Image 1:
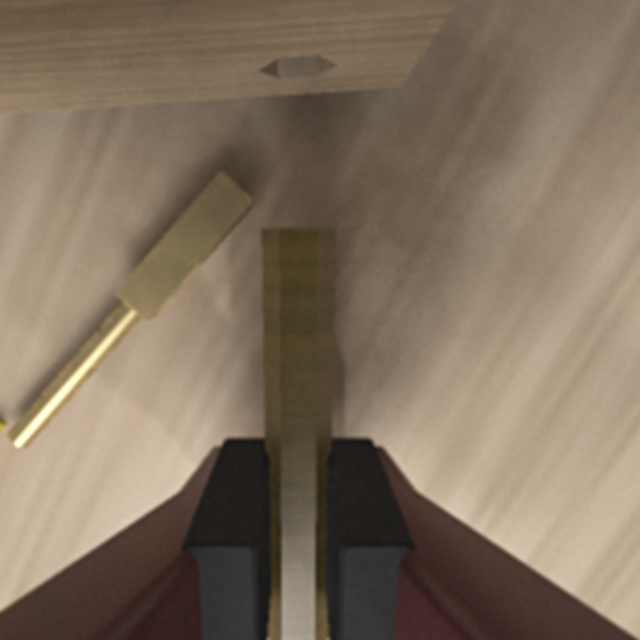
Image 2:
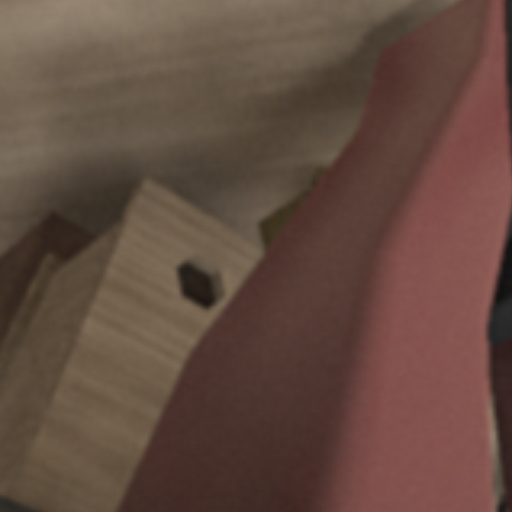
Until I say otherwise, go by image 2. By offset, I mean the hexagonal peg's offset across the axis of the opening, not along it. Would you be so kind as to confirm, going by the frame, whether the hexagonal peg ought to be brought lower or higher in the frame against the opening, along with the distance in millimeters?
Higher, 1.7 mm
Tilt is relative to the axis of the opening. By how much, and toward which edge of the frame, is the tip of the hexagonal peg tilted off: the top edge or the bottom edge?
3.1° toward the top edge
